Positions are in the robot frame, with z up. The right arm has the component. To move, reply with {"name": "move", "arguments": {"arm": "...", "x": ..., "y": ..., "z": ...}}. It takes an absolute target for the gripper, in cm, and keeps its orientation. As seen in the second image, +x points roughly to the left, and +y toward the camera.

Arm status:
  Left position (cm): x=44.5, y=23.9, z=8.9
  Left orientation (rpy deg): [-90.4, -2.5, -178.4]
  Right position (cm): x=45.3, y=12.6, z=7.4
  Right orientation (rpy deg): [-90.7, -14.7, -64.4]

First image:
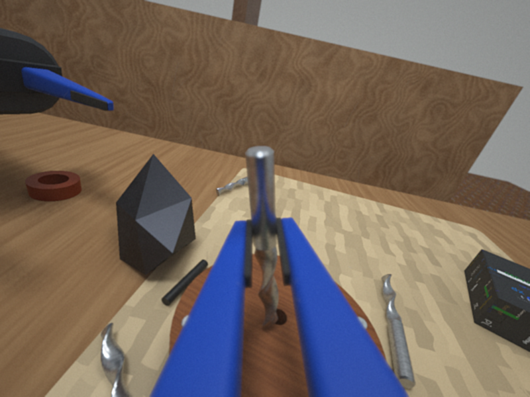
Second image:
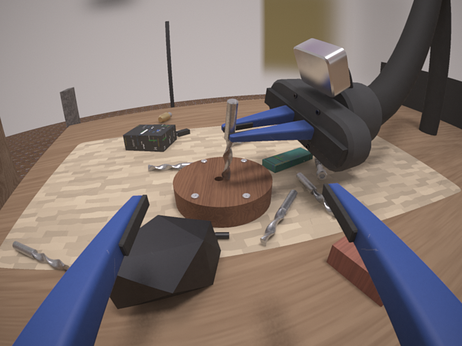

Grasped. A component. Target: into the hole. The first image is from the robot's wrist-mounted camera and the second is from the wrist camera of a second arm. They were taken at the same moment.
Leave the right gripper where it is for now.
{"name": "move", "arguments": {"arm": "right", "x": 45.3, "y": 12.6, "z": 7.4}}
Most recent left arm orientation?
[-90.4, -2.5, -178.4]
